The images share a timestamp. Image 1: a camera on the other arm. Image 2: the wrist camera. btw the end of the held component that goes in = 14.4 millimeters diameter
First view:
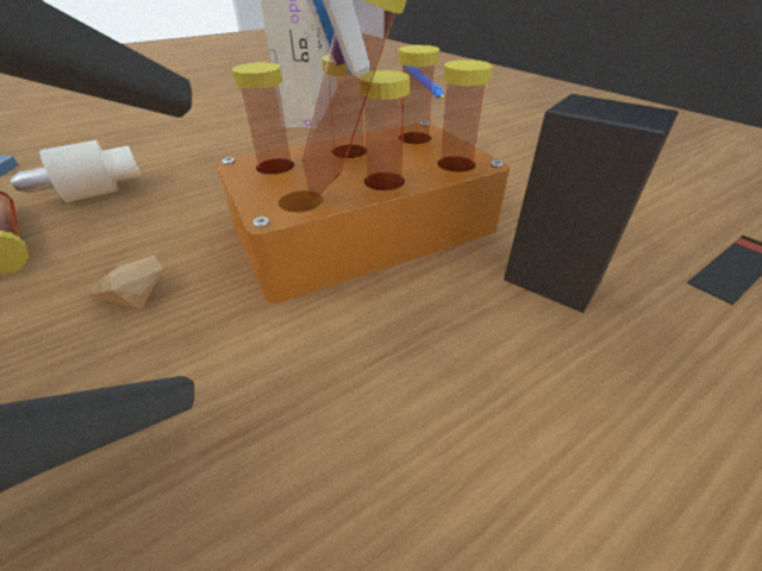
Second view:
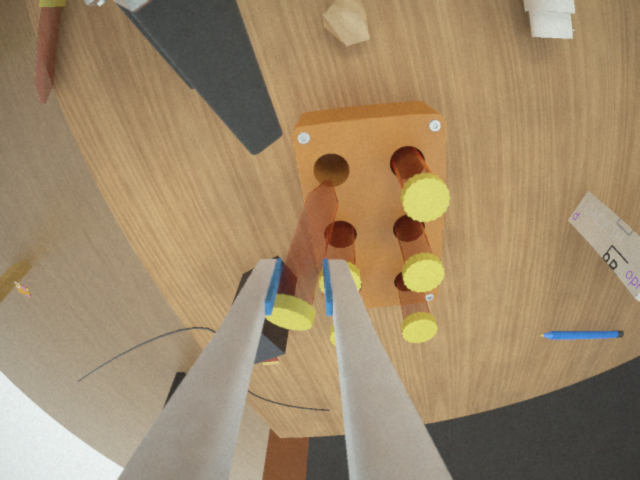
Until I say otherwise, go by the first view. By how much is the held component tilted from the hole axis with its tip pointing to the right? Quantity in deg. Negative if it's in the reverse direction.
-20
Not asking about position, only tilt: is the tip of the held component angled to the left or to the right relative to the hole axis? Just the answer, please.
left
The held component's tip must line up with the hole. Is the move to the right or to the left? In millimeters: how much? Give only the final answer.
5.1 mm left
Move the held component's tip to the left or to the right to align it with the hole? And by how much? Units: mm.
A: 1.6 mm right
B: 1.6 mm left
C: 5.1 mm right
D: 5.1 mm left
D
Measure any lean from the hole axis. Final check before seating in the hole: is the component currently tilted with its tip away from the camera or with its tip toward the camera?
It is tilted with its tip 8° away from the camera.
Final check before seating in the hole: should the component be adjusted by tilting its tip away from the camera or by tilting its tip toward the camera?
It should be adjusted by tilting its tip 8° toward the camera.
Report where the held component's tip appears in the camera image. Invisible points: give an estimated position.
(313,194)
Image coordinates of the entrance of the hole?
(300,200)
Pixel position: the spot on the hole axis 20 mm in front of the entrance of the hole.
(292,149)
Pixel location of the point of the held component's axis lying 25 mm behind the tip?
(331,134)
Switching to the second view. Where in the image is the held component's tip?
(328,182)
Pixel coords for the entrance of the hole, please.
(331,170)
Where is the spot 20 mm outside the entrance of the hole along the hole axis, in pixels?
(330,188)
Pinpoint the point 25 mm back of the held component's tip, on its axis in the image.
(316,221)
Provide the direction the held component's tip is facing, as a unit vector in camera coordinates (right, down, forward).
[0.22, -0.78, 0.59]
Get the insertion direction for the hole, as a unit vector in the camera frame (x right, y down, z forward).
[0.05, -0.55, 0.83]
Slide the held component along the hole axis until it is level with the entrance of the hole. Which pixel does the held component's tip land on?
(328,180)
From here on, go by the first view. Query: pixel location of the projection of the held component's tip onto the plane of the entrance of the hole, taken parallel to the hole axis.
(314,200)
